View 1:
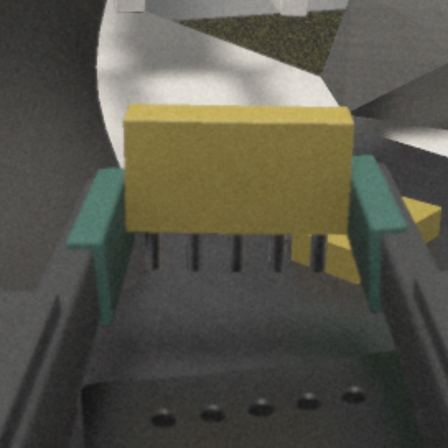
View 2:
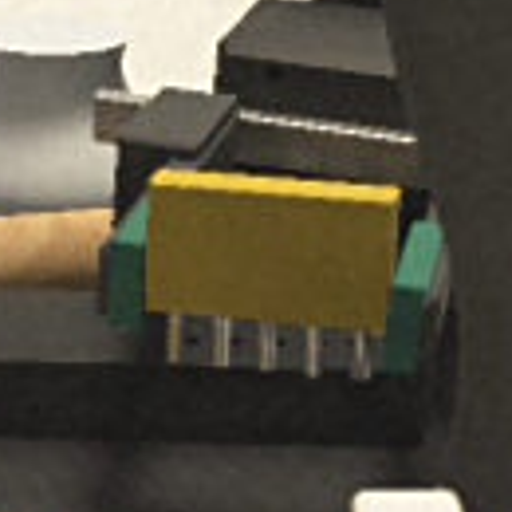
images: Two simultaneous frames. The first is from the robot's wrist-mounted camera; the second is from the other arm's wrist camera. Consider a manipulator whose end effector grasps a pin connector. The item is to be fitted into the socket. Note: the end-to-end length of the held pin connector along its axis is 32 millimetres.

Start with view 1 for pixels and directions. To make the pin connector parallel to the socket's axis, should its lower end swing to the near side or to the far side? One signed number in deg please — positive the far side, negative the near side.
-3

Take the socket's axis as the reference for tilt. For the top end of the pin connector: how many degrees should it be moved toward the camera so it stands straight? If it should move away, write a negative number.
-3°

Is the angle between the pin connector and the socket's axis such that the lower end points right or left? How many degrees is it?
left, 1°

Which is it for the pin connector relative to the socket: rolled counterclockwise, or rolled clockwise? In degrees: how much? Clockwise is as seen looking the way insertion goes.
clockwise, 12°

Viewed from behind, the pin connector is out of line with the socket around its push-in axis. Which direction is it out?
Clockwise

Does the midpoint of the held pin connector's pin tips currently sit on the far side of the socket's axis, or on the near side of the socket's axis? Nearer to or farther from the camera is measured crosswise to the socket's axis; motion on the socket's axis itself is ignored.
far side

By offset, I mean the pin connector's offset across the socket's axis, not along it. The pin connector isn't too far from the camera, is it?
Yes, it is.
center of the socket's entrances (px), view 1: (261, 408)
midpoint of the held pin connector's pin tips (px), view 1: (235, 268)
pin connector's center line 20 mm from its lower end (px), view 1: (237, 175)
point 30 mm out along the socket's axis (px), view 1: (265, 245)
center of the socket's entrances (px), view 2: (274, 341)
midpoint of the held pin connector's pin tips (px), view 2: (266, 367)
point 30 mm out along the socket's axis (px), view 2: (280, 192)
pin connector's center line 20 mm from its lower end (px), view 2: (270, 256)
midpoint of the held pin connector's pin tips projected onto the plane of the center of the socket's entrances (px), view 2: (264, 417)
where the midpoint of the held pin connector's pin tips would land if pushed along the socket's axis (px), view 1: (235, 310)
